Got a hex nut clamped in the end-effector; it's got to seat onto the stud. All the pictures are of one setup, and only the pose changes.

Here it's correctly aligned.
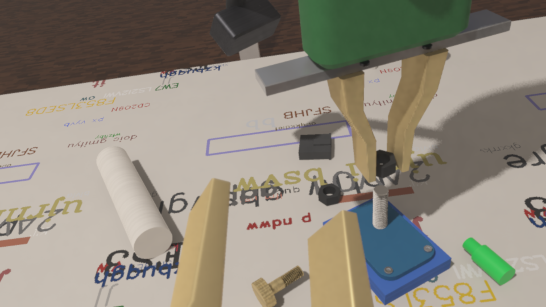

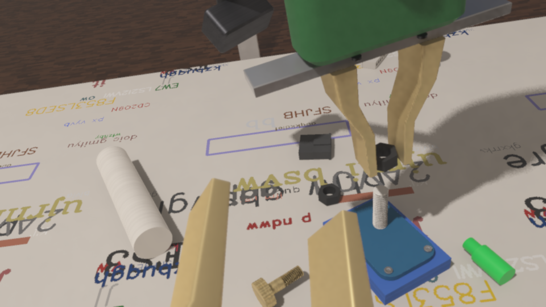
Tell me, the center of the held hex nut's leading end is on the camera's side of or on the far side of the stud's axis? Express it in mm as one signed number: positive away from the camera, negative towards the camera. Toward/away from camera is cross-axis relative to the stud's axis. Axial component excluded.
-3.6

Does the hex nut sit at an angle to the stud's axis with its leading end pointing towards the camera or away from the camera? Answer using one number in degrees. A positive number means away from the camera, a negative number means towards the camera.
2

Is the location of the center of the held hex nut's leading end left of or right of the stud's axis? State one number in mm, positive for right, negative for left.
1.0
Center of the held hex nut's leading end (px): [383, 162]
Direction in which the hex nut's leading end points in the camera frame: [0.21, 0.76, 0.62]

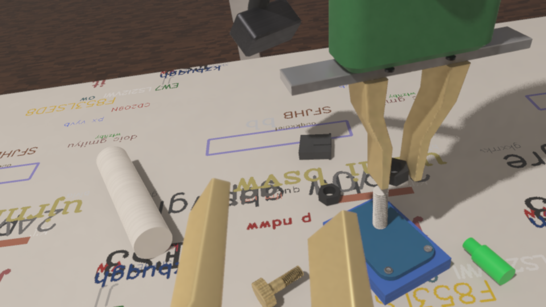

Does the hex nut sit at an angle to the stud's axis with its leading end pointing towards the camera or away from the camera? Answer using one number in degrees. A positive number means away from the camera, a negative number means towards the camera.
1

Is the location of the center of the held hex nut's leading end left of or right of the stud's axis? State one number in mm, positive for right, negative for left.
8.2
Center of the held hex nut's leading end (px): [394, 176]
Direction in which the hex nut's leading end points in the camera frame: [0.19, 0.77, 0.61]
